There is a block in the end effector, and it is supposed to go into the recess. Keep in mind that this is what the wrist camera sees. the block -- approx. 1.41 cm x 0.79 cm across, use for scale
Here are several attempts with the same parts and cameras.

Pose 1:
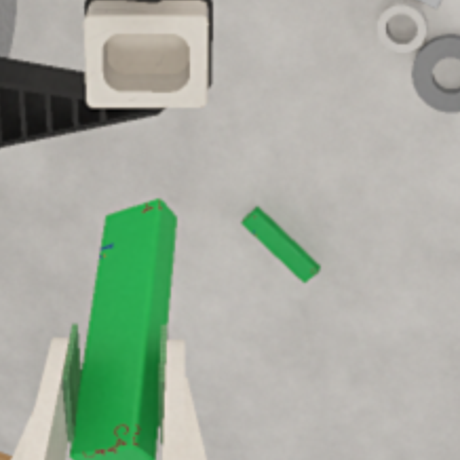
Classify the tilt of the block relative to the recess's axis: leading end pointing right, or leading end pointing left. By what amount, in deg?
right, 1°
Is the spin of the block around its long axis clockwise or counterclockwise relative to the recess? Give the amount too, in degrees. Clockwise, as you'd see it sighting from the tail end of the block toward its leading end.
counterclockwise, 29°
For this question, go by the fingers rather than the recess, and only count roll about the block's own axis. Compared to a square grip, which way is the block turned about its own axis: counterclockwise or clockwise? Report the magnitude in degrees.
counterclockwise, 30°
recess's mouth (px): [146, 63]
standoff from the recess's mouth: 4.8 cm

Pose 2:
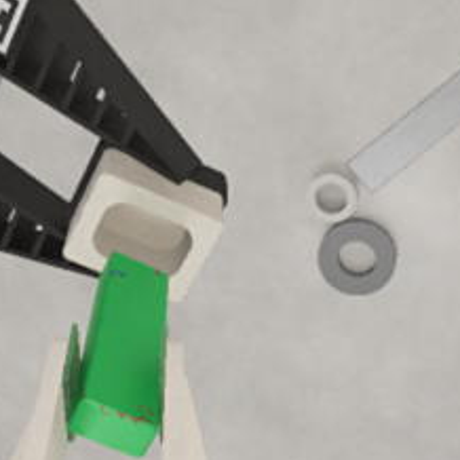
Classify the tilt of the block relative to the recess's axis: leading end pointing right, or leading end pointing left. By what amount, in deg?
right, 1°
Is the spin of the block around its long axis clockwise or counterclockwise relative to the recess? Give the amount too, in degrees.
0°
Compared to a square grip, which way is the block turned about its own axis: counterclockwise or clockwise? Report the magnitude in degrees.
clockwise, 26°
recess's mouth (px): [142, 241]
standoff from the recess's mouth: 1.2 cm

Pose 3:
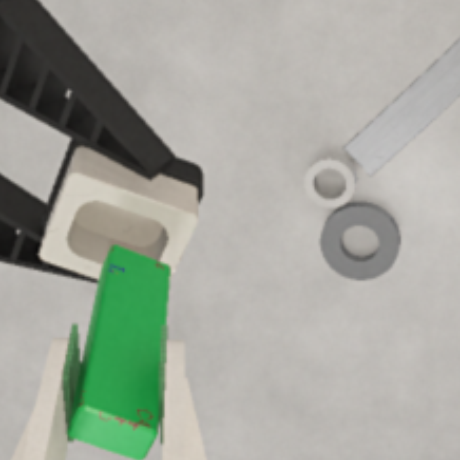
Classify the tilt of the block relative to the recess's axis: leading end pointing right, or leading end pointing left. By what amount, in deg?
right, 2°
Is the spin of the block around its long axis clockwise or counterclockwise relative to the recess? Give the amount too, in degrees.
clockwise, 1°
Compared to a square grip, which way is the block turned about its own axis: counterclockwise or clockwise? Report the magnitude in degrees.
clockwise, 23°
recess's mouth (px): [117, 239]
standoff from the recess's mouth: 0.9 cm

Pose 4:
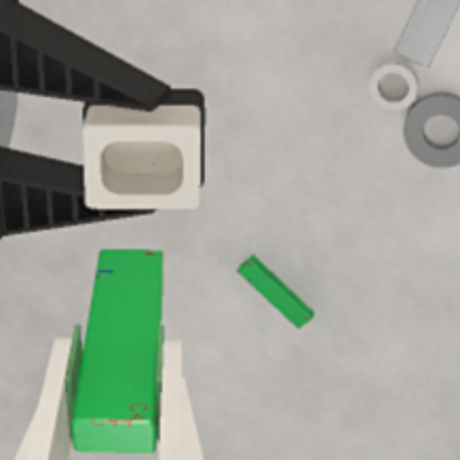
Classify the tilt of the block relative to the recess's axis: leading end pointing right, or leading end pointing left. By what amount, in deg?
0°
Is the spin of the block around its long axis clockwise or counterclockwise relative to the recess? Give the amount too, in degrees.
0°
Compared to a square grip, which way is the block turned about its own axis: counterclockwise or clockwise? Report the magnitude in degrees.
0°
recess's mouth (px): [141, 168]
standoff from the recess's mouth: 4.8 cm

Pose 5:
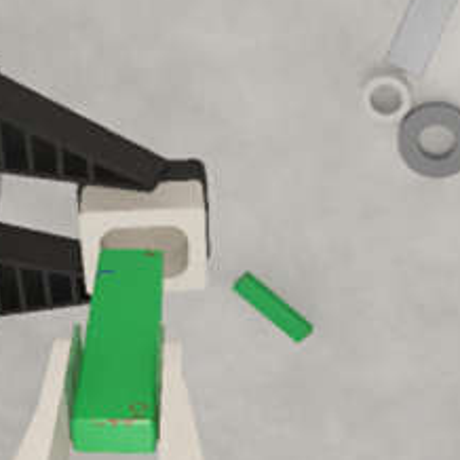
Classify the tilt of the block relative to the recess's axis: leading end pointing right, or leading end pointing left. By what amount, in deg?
right, 3°
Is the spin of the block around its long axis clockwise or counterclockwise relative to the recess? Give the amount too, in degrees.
clockwise, 2°
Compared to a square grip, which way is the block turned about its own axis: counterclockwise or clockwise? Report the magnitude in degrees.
0°
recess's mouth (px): [144, 253]
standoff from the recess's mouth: 2.4 cm

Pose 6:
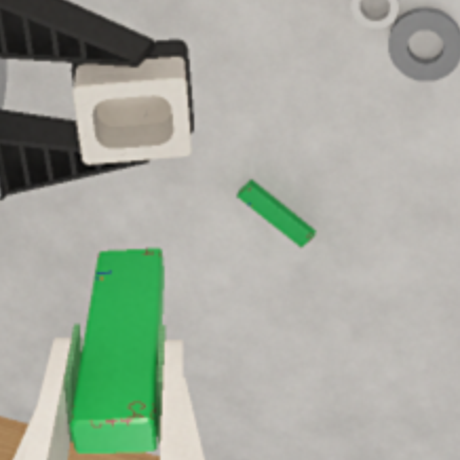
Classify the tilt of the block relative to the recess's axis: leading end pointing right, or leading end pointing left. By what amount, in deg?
right, 3°
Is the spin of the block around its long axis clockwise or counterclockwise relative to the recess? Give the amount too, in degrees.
0°
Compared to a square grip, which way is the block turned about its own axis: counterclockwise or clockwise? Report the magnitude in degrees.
counterclockwise, 4°
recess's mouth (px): [133, 122]
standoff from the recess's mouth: 6.1 cm

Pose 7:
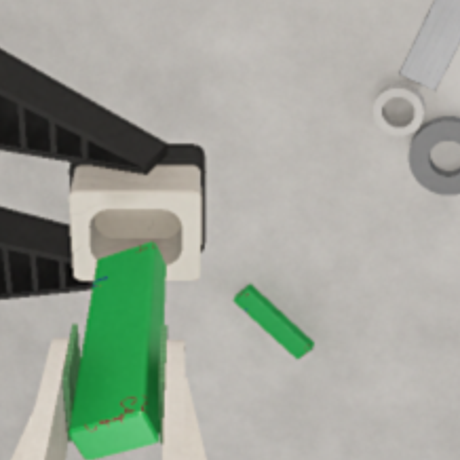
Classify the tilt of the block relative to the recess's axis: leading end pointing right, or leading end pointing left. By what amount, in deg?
right, 1°
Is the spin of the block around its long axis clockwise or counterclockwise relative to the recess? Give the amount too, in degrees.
counterclockwise, 21°
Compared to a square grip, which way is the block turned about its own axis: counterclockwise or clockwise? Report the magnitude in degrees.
counterclockwise, 21°
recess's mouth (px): [135, 238]
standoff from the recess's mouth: 1.7 cm

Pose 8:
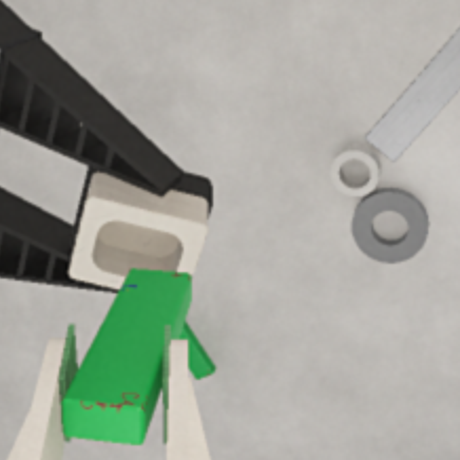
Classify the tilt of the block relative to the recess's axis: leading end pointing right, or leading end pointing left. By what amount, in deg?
right, 9°
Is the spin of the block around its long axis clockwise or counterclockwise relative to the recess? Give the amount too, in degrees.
counterclockwise, 15°
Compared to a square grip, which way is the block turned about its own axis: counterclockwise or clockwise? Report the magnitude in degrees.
clockwise, 1°
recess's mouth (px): [137, 252]
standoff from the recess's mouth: 2.7 cm
